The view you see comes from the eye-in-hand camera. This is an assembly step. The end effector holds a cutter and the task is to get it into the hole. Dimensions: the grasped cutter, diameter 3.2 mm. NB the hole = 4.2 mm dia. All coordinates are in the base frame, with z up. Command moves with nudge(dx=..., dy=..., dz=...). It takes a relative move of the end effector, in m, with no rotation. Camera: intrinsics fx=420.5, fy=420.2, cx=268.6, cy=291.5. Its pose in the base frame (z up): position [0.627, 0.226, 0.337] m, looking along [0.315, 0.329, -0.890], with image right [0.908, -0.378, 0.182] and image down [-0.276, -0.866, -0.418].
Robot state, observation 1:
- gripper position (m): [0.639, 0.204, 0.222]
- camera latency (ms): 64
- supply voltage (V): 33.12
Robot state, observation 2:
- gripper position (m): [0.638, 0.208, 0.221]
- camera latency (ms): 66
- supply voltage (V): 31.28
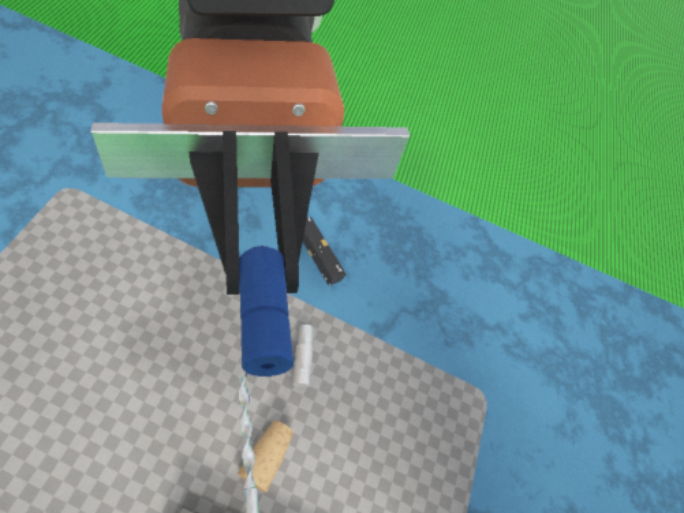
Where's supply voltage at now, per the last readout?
31.28 V
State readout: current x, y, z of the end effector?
[0.638, 0.208, 0.221]
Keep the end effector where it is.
nudge(dx=0.000, dy=0.000, dz=0.000)
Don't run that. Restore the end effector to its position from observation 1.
nudge(dx=0.001, dy=-0.004, dz=0.001)
